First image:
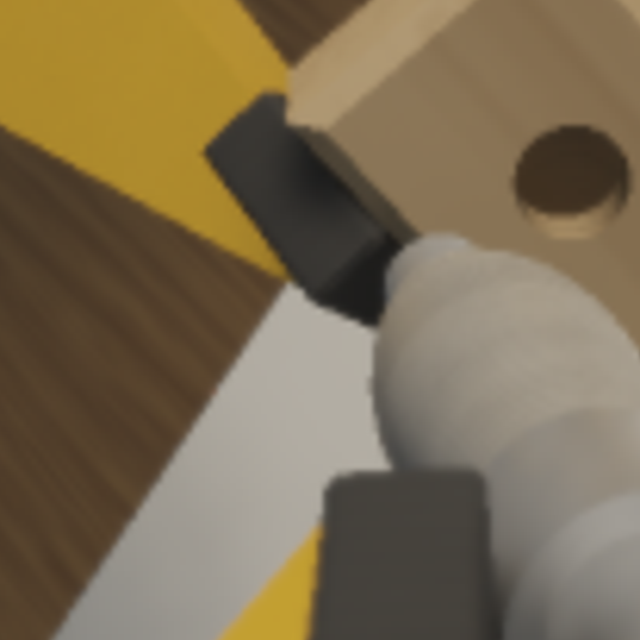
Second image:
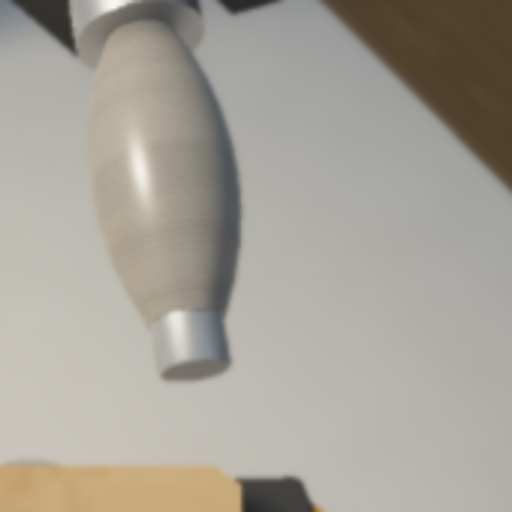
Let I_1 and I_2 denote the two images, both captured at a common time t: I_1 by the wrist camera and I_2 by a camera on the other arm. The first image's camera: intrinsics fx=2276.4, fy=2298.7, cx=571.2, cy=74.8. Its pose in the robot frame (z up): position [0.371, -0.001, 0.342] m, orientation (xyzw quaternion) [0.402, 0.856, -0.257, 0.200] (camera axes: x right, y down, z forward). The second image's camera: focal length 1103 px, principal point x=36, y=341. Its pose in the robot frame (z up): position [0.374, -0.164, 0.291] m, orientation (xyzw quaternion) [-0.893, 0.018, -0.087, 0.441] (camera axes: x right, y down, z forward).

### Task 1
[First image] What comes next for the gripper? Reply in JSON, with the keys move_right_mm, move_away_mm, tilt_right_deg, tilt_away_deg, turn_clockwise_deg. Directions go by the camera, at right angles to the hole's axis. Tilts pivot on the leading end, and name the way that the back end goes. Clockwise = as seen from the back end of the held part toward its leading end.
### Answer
{"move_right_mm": 10.2, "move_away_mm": -1.3, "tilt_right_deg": -9, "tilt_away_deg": -2, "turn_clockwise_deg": 0}
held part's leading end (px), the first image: x=437, y=286
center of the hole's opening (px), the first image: x=572, y=182
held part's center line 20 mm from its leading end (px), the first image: x=510, y=404
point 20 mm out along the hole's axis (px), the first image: x=606, y=279
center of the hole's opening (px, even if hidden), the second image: x=93, y=482
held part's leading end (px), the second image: x=195, y=371
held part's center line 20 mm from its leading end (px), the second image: x=164, y=184
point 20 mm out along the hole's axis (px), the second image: x=92, y=283
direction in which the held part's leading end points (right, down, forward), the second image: [0.11, 0.94, -0.33]
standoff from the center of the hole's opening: 10 mm
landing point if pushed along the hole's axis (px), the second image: x=198, y=478
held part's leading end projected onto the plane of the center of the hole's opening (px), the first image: x=430, y=236
